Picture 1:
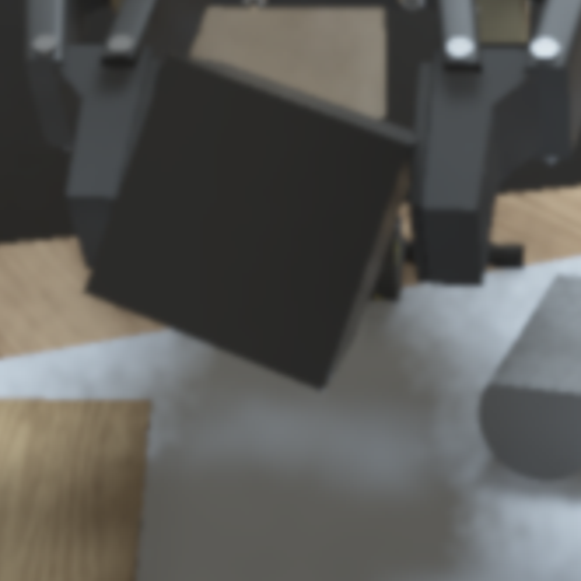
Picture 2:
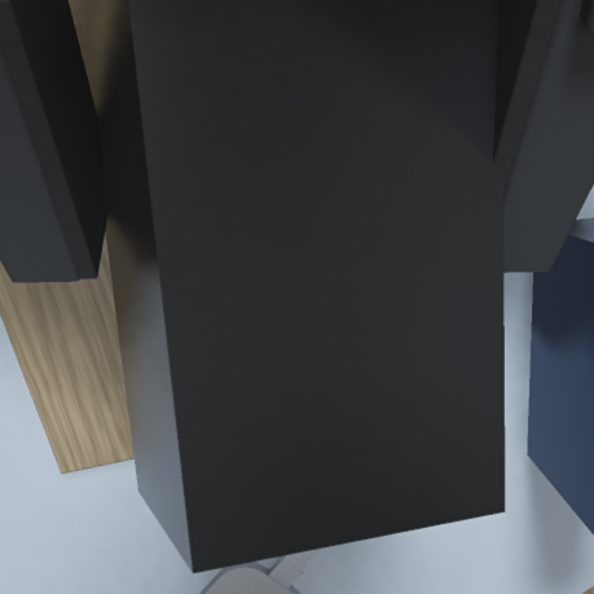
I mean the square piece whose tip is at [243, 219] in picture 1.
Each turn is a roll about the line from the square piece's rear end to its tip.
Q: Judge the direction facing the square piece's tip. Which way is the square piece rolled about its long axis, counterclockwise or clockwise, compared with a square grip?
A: clockwise

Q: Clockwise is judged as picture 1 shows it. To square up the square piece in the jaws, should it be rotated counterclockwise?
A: yes

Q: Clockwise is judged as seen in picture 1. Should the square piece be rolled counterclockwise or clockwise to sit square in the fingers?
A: counterclockwise
